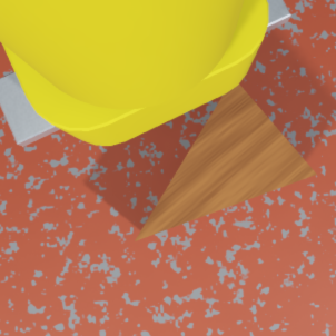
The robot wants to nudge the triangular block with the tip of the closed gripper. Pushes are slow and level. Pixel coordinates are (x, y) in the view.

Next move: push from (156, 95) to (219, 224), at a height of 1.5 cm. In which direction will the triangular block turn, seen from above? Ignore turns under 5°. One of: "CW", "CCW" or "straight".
CCW
